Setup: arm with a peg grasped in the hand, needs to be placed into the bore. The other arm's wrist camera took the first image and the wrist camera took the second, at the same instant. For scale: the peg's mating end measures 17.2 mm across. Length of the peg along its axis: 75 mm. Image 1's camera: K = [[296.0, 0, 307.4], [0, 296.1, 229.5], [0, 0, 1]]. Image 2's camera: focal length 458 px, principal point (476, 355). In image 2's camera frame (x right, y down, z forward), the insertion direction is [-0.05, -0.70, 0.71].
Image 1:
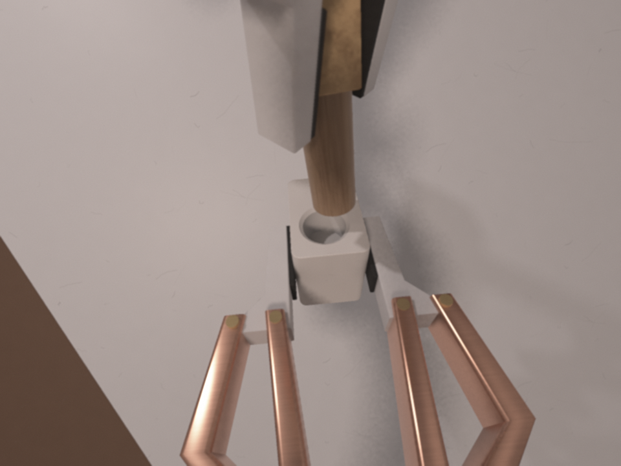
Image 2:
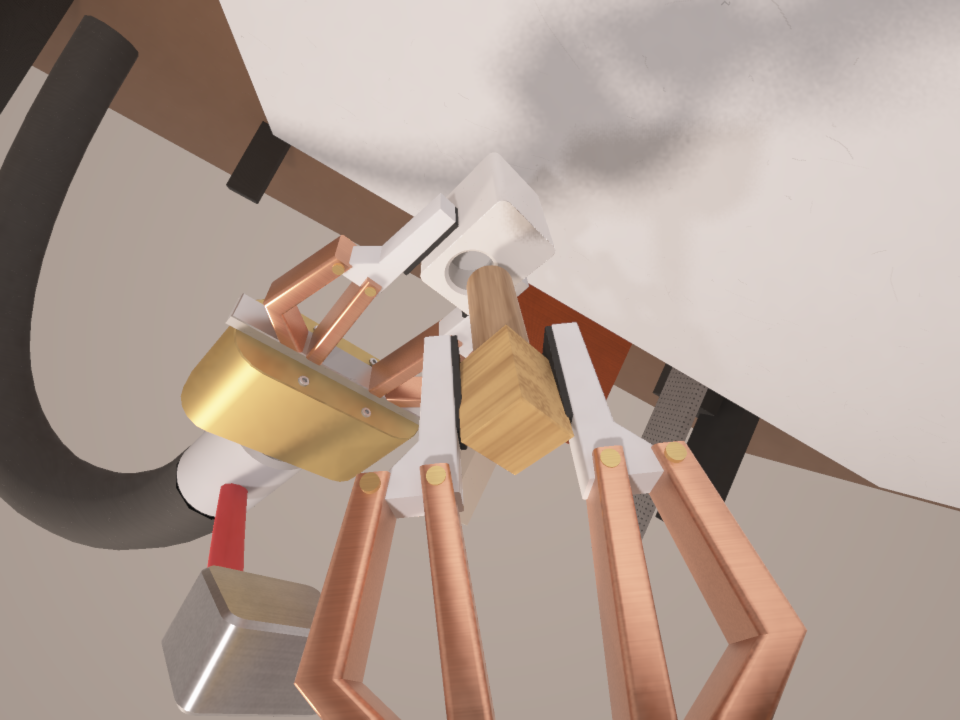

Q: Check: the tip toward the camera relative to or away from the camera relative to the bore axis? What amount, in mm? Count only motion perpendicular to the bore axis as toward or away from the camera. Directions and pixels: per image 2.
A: Away, 0.8 mm
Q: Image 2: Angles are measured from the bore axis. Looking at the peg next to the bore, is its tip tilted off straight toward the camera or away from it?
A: Its tip is tilted off away from the camera.
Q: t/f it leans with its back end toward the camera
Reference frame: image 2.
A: true
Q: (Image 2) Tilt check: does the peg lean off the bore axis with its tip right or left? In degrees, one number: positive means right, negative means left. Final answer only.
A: -2
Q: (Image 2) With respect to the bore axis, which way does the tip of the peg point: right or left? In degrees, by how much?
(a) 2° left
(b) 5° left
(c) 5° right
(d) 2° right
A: a
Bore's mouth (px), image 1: (324, 223)
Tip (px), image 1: (334, 201)
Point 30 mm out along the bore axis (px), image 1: (323, 165)
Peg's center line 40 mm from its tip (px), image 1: (323, 101)
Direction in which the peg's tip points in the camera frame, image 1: [0.14, 0.69, 0.71]
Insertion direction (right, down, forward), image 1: [0.05, 0.63, 0.78]
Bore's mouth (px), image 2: (472, 273)
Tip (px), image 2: (489, 286)
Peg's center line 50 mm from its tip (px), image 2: (505, 372)
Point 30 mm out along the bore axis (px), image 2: (476, 325)
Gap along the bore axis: 8.1 mm
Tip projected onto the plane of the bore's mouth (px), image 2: (488, 273)
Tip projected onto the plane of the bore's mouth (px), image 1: (333, 215)
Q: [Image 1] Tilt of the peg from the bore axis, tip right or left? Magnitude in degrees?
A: Right, 5°
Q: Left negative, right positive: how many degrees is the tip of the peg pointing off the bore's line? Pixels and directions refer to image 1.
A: 5°
